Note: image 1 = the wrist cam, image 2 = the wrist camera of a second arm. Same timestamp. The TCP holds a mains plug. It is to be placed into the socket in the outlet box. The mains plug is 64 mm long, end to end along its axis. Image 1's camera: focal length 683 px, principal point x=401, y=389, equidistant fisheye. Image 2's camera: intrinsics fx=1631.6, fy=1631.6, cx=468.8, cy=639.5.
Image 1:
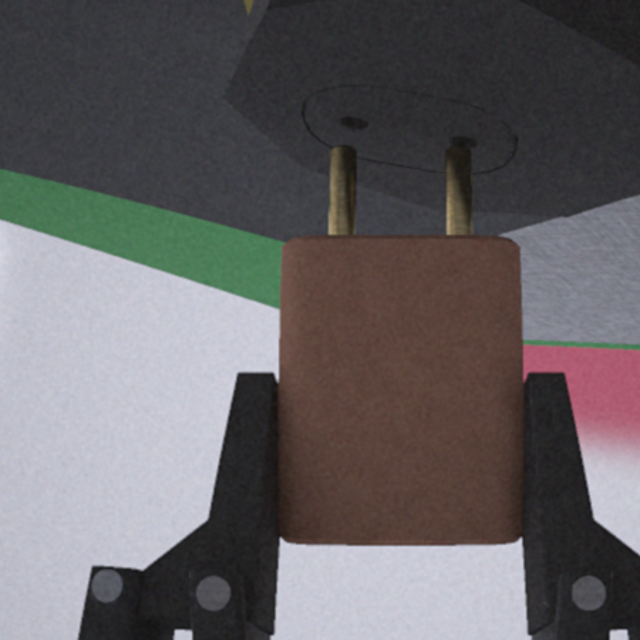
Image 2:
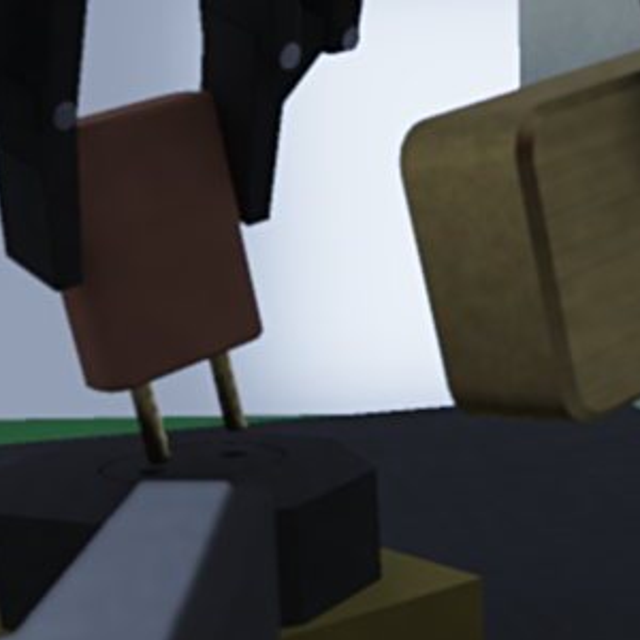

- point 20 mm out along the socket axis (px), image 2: x=184, y=361
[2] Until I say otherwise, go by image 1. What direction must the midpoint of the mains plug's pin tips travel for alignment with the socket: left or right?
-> right
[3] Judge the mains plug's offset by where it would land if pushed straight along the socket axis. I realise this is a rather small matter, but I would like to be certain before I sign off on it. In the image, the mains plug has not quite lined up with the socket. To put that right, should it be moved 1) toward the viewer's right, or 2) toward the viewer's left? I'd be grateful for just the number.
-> 1
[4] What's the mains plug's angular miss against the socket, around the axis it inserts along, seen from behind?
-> 3 degrees counterclockwise
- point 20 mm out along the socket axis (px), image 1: x=387, y=242
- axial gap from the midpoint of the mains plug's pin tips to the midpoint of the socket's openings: 3.5 mm
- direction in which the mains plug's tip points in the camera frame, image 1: [0.00, -1.00, 0.07]
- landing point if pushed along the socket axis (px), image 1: x=404, y=130
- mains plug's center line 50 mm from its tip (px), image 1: x=401, y=452
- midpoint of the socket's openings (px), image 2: x=193, y=462
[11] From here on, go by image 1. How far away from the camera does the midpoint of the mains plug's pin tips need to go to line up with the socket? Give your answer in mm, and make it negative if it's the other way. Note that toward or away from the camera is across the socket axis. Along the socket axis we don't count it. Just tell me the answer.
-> 1.1
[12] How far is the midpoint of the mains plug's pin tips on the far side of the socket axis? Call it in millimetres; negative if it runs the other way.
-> -1.1
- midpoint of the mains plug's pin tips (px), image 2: x=198, y=445
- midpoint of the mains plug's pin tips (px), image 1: x=401, y=148
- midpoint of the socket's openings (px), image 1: x=408, y=133
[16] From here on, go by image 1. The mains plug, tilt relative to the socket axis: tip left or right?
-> left
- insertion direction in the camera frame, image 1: [0.17, -0.98, 0.08]
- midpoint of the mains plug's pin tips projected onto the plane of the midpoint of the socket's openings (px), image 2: x=200, y=462
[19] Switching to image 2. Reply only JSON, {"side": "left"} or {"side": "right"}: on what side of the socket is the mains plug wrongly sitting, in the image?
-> {"side": "right"}
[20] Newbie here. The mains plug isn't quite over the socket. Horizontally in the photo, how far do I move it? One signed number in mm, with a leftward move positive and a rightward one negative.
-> +1.2 mm
